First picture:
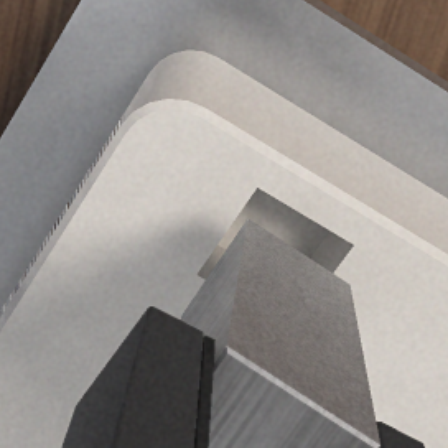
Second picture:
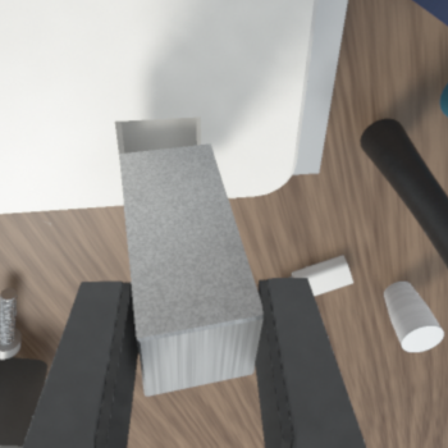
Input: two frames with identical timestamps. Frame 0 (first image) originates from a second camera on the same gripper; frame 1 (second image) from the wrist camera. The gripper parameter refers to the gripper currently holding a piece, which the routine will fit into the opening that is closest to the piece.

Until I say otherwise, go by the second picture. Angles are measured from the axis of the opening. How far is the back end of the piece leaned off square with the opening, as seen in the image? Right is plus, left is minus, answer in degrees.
6°
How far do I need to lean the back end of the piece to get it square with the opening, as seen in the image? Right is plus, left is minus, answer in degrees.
-6°
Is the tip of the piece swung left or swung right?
It's swung left.
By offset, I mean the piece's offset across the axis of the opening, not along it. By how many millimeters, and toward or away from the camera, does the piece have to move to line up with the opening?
1 mm away from the camera.
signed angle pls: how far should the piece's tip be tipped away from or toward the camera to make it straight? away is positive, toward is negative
+6°
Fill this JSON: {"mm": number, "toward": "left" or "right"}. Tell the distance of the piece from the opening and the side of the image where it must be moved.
{"mm": 1, "toward": "left"}
